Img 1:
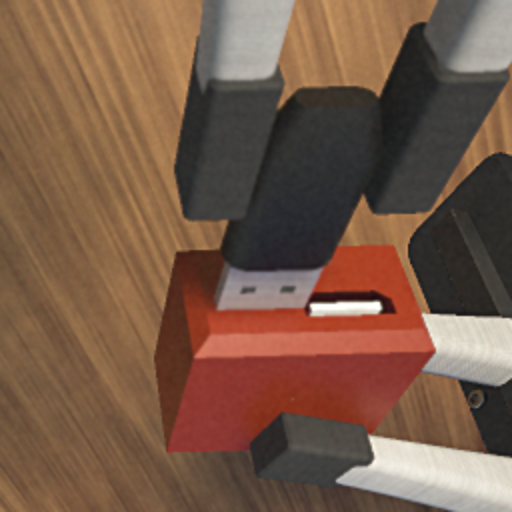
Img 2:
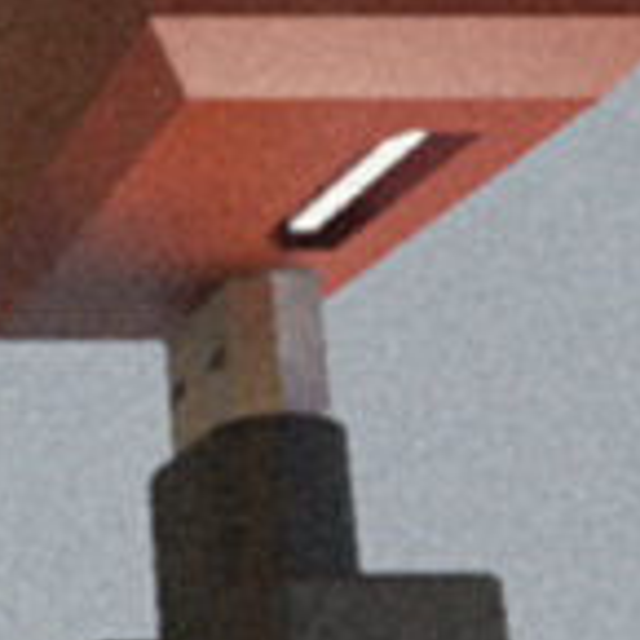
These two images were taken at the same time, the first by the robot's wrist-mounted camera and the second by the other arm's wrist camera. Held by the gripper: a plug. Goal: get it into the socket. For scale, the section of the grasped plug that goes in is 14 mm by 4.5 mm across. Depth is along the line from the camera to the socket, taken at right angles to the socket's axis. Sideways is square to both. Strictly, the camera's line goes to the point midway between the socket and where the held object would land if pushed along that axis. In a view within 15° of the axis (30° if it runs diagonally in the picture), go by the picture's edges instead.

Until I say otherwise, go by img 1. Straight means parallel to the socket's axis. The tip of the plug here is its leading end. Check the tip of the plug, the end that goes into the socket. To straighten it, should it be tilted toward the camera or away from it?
Away from it

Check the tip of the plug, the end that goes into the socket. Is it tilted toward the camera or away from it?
Toward the camera

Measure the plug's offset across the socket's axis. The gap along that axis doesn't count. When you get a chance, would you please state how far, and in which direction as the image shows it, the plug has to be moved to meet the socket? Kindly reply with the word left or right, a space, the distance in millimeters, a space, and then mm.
right 13.1 mm

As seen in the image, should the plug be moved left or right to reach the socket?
Right
